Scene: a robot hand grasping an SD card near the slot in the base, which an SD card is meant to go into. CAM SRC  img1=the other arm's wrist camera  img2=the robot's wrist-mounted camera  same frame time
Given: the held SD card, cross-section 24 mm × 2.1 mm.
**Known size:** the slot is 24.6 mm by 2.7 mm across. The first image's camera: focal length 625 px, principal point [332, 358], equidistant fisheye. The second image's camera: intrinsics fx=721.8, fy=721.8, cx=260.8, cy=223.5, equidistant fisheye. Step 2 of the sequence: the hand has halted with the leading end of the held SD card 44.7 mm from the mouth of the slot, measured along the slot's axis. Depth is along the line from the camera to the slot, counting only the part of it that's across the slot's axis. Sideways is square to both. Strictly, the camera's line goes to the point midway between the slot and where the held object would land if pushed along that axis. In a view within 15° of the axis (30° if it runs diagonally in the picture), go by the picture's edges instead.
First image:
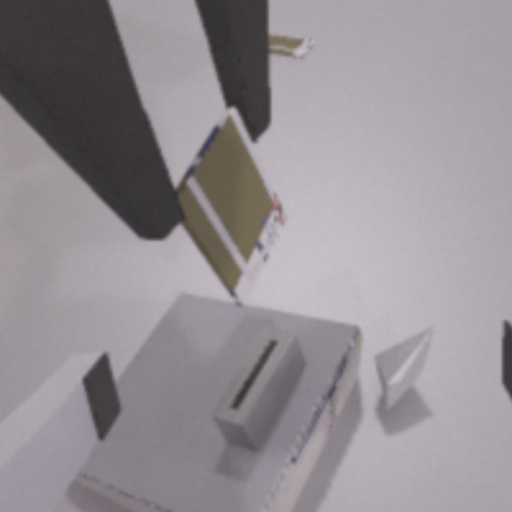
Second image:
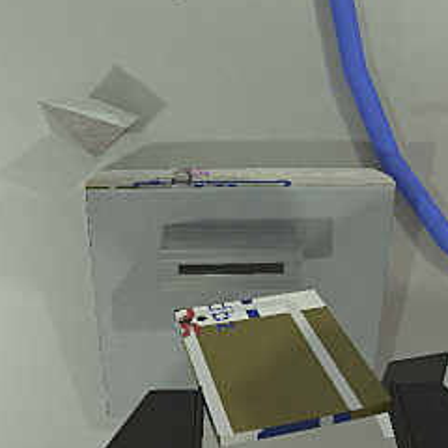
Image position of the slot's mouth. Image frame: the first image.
[254, 373]

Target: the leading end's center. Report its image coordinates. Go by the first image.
[263, 259]

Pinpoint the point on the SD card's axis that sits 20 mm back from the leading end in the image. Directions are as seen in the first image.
[227, 196]

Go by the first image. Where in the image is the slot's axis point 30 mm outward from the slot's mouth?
[219, 296]

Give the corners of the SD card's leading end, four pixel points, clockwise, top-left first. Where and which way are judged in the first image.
[279, 216], [287, 217], [245, 307], [236, 305]

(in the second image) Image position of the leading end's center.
[245, 304]

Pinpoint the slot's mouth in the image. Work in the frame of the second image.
[231, 269]

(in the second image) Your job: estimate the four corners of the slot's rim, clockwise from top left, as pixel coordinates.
[178, 265], [284, 263], [284, 273], [178, 275]

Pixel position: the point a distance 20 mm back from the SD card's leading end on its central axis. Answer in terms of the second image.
[281, 373]

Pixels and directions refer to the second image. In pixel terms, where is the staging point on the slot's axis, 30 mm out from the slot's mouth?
[239, 341]

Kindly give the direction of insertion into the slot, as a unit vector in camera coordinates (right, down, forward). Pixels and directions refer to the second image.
[-0.09, -0.41, 0.91]

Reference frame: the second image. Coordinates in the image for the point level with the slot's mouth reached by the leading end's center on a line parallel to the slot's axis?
[232, 201]

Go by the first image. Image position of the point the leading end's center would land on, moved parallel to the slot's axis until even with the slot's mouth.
[309, 386]

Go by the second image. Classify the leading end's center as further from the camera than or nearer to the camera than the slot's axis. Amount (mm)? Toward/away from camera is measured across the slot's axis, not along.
17.1 mm nearer

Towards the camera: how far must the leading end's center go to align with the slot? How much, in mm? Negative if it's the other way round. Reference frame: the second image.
-17.1

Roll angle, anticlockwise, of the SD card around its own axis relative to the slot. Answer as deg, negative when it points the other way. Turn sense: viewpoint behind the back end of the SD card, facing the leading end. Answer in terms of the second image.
2

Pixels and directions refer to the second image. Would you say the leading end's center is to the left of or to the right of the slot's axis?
right

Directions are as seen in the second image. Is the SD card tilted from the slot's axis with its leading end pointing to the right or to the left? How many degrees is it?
11 deg left

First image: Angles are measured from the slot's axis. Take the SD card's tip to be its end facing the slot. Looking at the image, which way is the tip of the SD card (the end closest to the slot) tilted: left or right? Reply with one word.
right

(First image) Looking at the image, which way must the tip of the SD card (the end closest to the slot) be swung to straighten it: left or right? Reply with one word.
left
